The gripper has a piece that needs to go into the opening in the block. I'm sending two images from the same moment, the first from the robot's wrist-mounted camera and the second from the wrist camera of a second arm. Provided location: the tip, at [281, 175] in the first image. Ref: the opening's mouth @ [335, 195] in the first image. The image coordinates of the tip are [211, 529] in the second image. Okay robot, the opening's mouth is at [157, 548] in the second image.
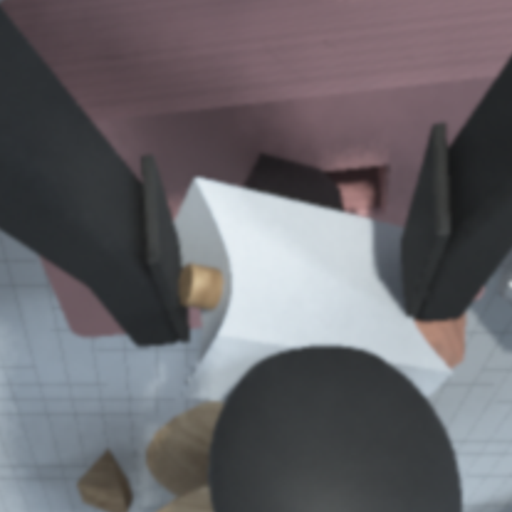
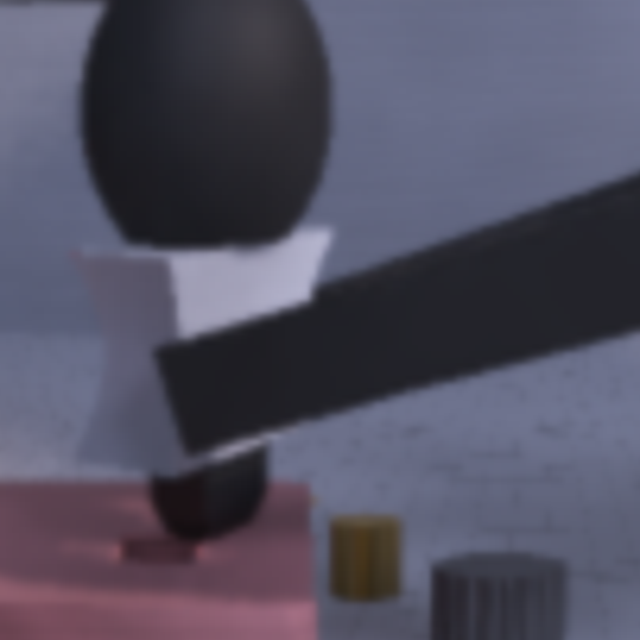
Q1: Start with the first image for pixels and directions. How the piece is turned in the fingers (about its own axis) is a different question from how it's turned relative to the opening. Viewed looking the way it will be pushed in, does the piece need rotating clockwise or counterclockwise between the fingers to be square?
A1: counterclockwise
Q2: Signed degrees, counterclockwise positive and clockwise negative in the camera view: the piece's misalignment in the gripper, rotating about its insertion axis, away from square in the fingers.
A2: -29.1°
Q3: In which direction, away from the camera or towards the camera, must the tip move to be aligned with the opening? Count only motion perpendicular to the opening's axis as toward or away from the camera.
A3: Away
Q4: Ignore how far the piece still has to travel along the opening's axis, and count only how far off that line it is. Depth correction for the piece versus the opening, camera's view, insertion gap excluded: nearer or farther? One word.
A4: farther
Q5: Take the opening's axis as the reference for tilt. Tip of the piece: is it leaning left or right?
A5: Left.
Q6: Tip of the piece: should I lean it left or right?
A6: Right.
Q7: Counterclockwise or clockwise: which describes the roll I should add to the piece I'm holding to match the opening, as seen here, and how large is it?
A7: Counterclockwise, 29.1°.
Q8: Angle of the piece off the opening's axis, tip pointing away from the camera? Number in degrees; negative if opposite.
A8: 0.2
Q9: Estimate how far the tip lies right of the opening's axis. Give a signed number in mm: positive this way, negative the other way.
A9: -9.3
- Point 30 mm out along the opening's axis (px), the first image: [345, 342]
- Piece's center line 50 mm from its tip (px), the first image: [326, 431]
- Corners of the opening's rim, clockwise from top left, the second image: [127, 535], [199, 536], [190, 562], [112, 561]
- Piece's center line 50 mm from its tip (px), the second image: [209, 178]
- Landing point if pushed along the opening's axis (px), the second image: [211, 535]
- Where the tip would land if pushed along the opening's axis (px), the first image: [281, 171]
